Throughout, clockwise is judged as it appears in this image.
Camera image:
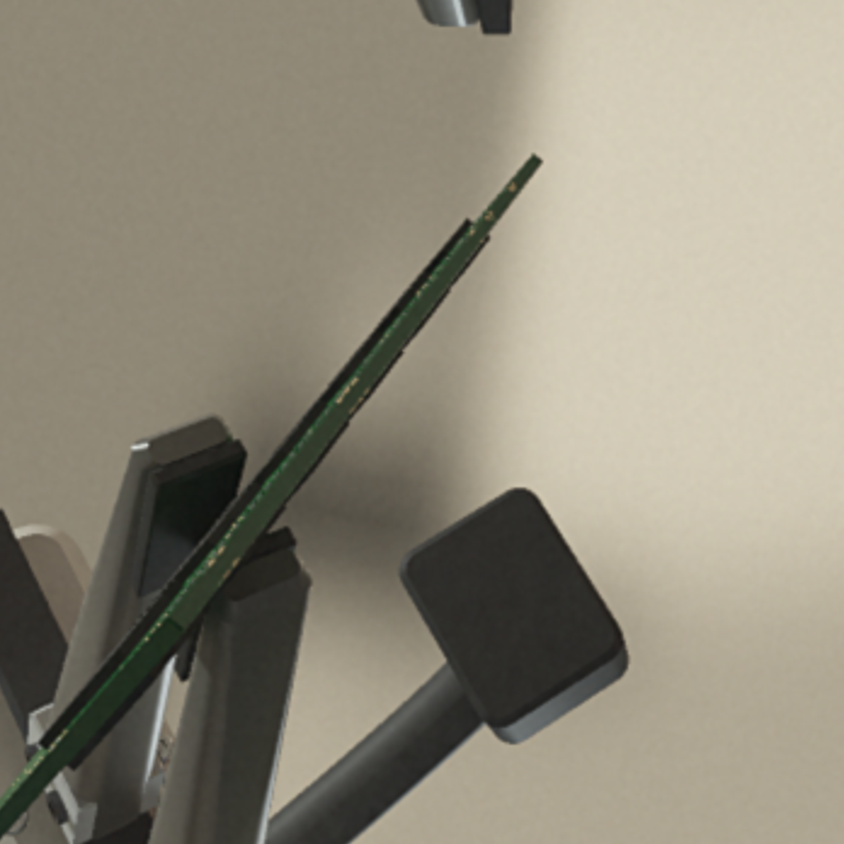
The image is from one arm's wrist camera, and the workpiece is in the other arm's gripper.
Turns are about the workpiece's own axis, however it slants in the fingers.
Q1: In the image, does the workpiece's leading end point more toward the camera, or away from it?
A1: toward
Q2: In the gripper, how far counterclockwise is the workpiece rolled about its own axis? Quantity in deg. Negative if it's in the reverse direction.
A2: 31
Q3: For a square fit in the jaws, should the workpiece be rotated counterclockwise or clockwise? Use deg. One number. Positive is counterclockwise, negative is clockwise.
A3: -31
